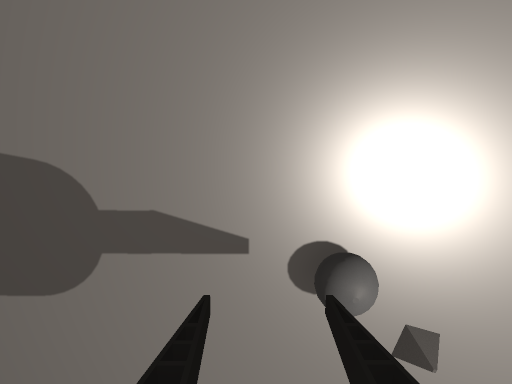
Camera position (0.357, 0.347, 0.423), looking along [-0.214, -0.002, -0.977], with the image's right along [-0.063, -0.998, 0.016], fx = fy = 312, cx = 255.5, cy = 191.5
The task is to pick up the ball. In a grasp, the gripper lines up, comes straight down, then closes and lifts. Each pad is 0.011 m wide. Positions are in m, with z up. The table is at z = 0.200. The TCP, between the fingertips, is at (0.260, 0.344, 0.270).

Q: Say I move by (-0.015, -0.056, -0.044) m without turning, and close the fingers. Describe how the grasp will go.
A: It's held firmly, and lifts cleanly.
